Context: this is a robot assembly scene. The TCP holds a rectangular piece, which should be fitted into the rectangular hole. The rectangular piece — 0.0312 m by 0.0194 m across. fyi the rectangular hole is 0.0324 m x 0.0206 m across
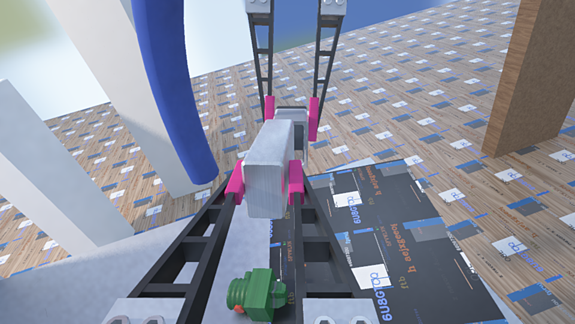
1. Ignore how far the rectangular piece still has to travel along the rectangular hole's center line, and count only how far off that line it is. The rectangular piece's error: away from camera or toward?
Toward the camera.

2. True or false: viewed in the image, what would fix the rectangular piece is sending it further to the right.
True

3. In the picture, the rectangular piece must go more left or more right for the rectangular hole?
More right

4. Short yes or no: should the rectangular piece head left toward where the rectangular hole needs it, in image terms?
No

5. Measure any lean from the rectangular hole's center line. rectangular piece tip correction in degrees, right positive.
-3

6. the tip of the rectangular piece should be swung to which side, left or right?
left
